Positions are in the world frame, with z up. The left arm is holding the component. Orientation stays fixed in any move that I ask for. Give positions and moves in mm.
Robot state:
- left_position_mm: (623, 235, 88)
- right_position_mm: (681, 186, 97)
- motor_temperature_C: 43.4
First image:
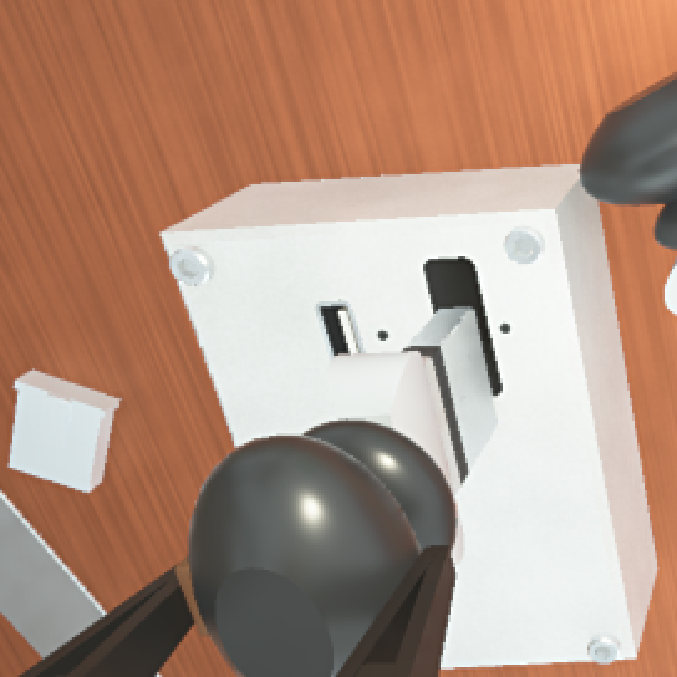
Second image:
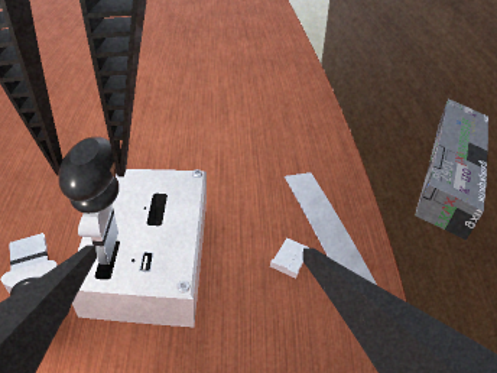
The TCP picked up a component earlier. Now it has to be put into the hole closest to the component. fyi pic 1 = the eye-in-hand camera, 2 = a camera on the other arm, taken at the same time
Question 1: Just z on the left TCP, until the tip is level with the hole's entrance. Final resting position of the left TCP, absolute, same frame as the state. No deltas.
(623, 235, 86)
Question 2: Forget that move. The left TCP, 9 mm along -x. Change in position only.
(-9, 0, 0)
